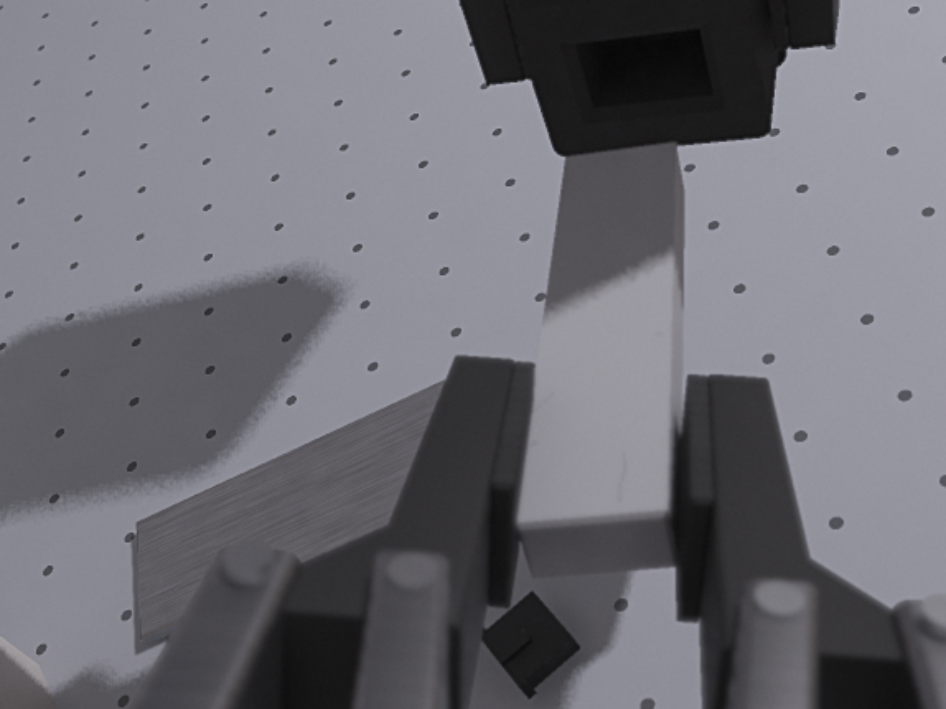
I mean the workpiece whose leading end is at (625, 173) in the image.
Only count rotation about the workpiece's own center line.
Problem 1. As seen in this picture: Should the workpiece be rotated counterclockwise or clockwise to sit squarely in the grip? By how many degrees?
clockwise, 13.5°

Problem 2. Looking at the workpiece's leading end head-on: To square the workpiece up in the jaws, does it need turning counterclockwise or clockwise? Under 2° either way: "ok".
counterclockwise
